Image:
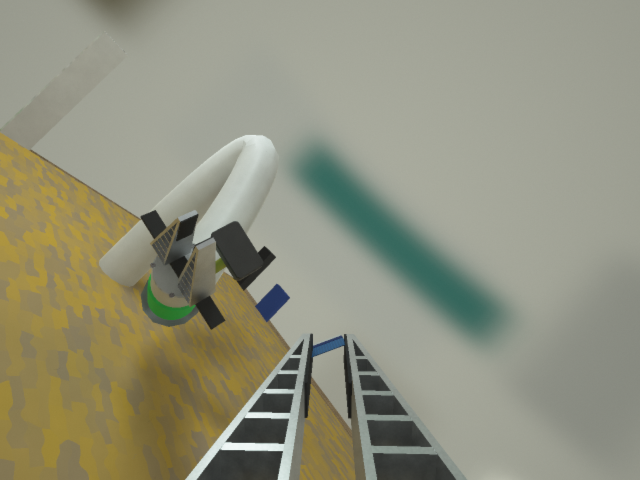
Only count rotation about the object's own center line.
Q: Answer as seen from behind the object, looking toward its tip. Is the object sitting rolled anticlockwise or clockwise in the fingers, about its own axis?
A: Anticlockwise

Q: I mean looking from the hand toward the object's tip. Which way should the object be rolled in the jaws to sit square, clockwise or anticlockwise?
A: Clockwise

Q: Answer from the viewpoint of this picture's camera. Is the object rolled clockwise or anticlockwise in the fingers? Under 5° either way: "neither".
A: Anticlockwise

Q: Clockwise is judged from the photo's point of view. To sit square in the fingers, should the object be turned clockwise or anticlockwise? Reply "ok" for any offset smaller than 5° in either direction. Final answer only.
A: Clockwise
